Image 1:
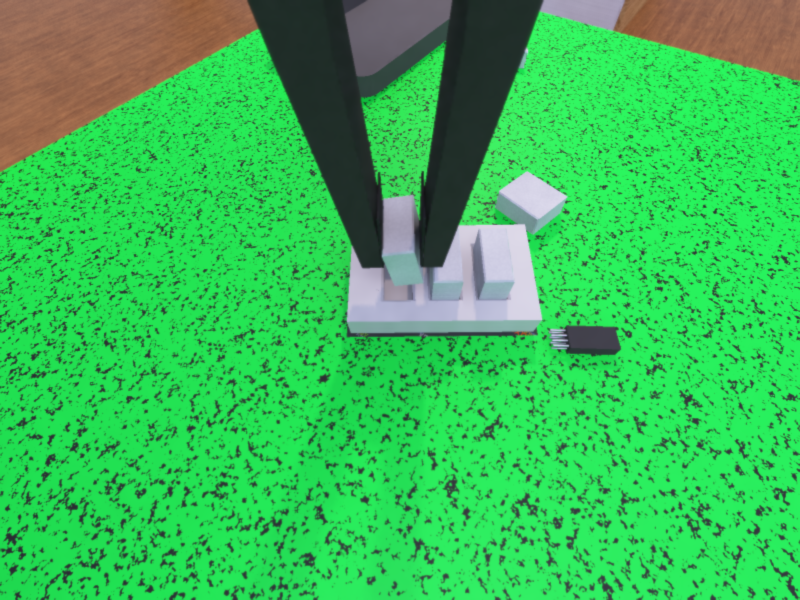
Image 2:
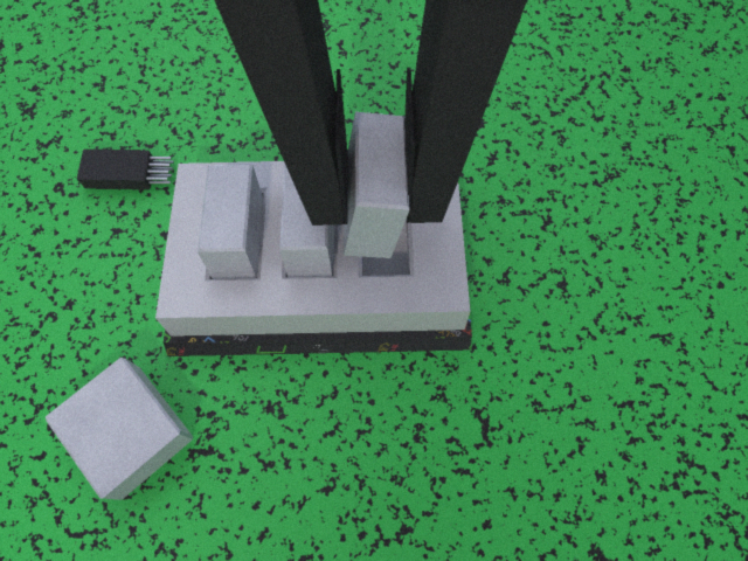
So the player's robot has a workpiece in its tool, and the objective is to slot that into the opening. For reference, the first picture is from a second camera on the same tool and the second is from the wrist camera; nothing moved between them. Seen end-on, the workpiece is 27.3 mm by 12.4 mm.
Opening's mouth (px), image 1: (397, 271)
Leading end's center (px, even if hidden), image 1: (408, 258)
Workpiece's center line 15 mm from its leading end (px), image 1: (402, 238)
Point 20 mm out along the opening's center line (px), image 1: (396, 247)
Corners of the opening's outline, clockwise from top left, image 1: (384, 246), (411, 246), (412, 299), (383, 299)
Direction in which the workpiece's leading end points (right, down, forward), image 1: [0.19, 0.43, 0.88]
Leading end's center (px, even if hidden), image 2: (366, 213)
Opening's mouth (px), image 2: (384, 229)
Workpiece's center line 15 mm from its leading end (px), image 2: (375, 181)
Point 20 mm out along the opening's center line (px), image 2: (384, 189)
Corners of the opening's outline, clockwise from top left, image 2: (361, 188), (406, 187), (410, 272), (362, 274)
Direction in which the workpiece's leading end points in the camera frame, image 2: [-0.16, 0.44, 0.88]
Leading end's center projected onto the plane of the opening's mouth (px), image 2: (367, 232)
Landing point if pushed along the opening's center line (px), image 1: (408, 269)

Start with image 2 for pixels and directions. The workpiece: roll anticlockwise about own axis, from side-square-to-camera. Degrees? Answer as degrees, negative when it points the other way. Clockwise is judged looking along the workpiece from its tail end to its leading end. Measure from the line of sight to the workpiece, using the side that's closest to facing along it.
14

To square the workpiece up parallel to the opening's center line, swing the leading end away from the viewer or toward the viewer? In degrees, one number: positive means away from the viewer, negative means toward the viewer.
0

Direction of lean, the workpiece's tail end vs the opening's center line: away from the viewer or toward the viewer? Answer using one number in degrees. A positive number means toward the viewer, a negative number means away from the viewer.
0

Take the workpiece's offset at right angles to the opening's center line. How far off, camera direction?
1 mm too close to the camera.

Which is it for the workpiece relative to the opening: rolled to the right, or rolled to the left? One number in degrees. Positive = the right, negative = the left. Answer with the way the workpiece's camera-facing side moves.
0

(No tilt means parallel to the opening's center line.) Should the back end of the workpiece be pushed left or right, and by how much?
Left, 10°

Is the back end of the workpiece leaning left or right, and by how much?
Right, 10°
